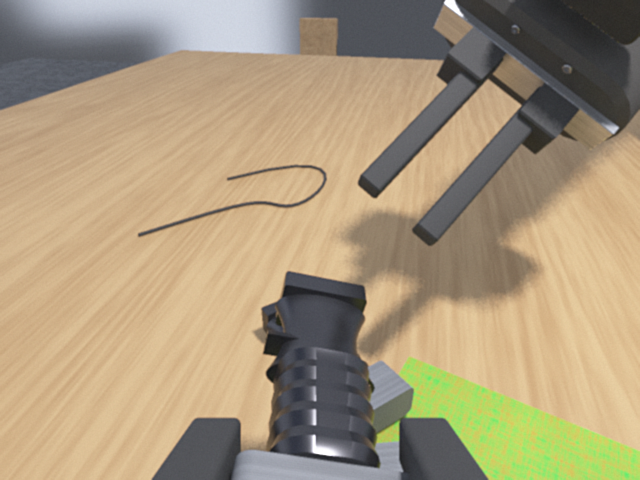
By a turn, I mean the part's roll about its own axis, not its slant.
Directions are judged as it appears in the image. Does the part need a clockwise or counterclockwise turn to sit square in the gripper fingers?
Counterclockwise
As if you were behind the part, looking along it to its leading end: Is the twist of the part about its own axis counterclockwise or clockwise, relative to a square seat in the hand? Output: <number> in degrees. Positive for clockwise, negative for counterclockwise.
+13
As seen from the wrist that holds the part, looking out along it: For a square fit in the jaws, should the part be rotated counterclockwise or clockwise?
Counterclockwise
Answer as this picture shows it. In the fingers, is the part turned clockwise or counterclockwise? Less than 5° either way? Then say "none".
Clockwise
